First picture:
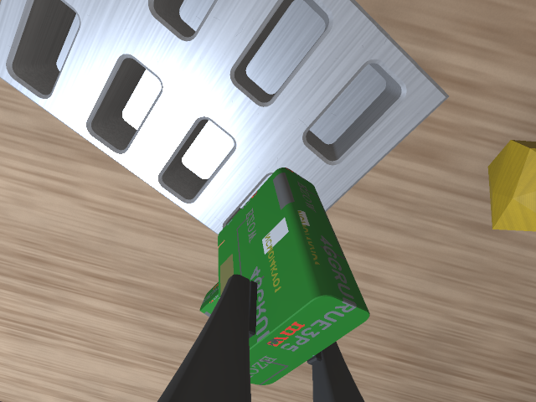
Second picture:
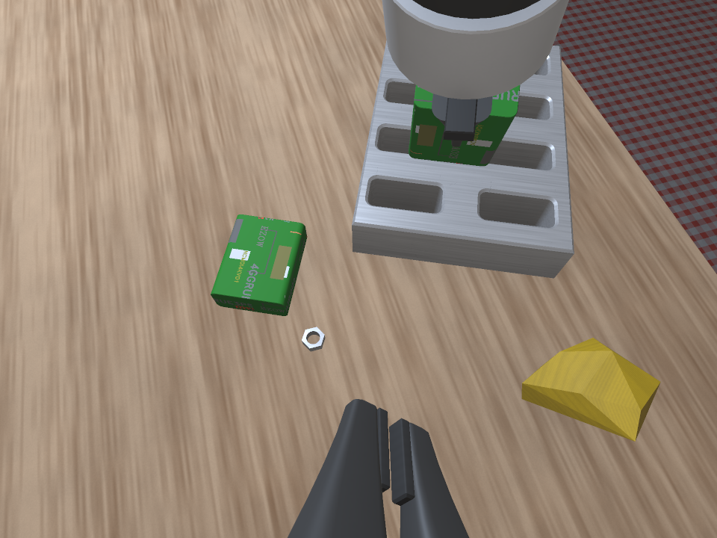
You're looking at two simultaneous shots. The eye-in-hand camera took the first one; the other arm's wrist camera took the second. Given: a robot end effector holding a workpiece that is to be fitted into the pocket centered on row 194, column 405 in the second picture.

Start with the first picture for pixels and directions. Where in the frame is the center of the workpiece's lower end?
x=264, y=213
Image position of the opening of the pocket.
x=260, y=212
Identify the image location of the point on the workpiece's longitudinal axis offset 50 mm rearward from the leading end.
x=284, y=315
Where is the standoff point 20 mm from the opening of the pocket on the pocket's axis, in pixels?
x=255, y=230
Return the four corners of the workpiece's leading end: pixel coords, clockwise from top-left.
x=281, y=163, x=318, y=187, x=251, y=254, x=214, y=238
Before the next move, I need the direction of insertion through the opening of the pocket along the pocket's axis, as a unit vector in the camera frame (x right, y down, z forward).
[0.11, -0.44, 0.89]
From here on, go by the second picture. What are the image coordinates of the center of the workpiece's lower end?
x=450, y=145
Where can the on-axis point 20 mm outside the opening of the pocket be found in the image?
x=408, y=174
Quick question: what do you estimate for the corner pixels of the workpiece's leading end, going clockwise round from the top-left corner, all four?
x=412, y=124, x=492, y=133, x=489, y=167, x=407, y=157
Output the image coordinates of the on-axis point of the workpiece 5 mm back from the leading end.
x=451, y=141
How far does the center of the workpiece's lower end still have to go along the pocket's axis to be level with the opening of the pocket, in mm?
41.5 mm
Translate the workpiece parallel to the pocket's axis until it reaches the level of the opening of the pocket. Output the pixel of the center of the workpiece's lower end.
x=439, y=188
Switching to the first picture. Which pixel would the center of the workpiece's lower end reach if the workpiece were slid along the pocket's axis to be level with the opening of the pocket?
x=273, y=178
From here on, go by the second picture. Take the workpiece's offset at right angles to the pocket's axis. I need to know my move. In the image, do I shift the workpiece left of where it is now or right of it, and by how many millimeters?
Left of it, 21.5 mm
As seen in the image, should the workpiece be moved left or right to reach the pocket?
Left
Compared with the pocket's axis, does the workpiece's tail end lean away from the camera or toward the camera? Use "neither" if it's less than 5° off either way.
Toward
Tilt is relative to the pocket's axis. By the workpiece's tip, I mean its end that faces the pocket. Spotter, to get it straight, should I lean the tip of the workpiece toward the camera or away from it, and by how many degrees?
Toward the camera, 19°
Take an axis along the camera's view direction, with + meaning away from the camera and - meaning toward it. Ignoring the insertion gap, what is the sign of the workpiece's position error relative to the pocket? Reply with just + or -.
+
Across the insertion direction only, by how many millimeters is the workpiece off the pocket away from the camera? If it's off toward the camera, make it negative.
+9.5 mm
